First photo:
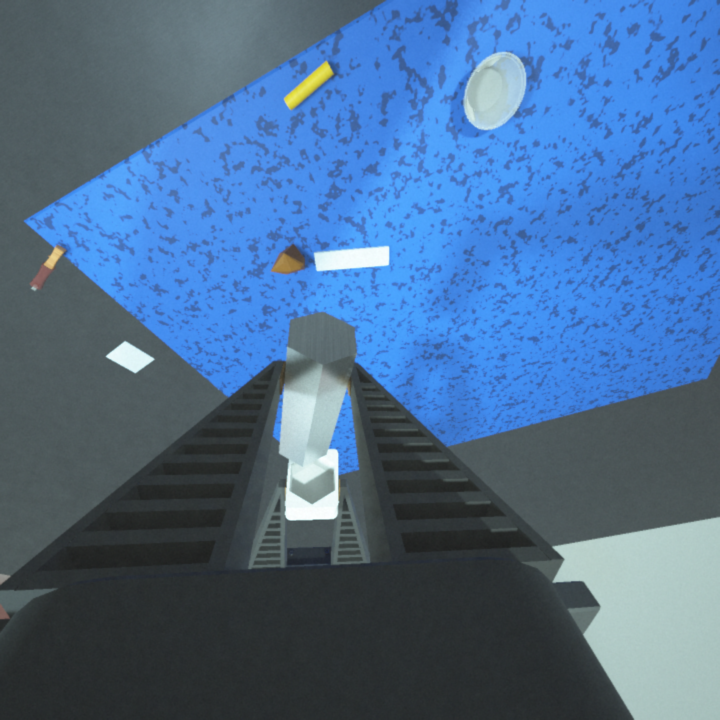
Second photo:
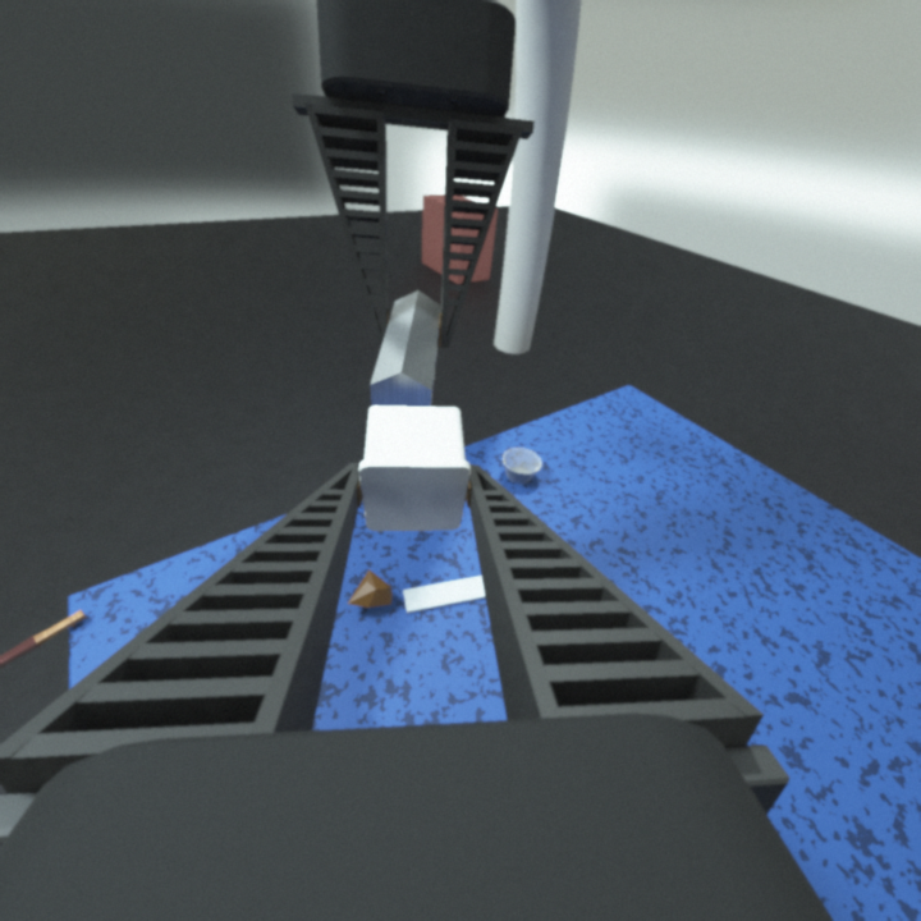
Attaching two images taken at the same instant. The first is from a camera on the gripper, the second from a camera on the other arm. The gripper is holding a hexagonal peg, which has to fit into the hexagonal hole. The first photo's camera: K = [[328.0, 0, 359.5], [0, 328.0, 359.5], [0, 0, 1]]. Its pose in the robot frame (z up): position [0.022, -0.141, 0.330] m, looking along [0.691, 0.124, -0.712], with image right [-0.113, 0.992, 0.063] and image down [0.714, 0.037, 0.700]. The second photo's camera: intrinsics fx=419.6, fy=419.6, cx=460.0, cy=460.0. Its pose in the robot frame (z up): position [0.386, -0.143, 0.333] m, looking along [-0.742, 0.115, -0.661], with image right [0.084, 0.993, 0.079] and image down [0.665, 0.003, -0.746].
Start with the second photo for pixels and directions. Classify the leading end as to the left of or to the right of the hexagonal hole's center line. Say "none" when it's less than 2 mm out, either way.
left

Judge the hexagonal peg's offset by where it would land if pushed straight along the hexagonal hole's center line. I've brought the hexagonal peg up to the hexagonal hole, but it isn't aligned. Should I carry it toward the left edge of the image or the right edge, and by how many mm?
The right edge, 6.4 mm

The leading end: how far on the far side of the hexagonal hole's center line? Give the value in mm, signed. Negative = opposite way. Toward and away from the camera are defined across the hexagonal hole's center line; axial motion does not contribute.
11.4

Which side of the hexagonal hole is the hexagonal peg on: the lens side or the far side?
the far side

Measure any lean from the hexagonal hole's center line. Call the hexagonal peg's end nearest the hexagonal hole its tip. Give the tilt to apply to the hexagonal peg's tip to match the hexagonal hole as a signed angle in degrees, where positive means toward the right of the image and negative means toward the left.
+6°

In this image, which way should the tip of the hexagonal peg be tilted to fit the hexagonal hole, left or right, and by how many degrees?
Right, 6 degrees

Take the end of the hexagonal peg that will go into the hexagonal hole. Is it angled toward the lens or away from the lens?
Toward the lens
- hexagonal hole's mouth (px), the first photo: (313, 477)
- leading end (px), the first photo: (303, 441)
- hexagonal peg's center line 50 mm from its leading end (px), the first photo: (312, 395)
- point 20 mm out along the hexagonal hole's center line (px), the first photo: (313, 467)
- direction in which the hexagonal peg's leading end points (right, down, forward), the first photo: [-0.21, 0.67, 0.71]
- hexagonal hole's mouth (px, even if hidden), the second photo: (414, 441)
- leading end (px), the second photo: (401, 401)
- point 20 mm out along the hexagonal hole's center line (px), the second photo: (414, 408)
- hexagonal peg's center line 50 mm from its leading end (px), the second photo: (411, 350)
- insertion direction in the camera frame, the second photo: [0.07, 0.78, -0.63]
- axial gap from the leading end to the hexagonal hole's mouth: 36.5 mm
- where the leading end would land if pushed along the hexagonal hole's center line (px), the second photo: (399, 458)
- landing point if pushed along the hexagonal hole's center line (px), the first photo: (304, 461)

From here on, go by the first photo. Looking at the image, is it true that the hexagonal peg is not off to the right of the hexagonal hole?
Yes

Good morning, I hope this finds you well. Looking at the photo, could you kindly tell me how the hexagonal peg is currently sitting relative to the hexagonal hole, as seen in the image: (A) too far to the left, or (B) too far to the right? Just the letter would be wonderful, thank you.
A
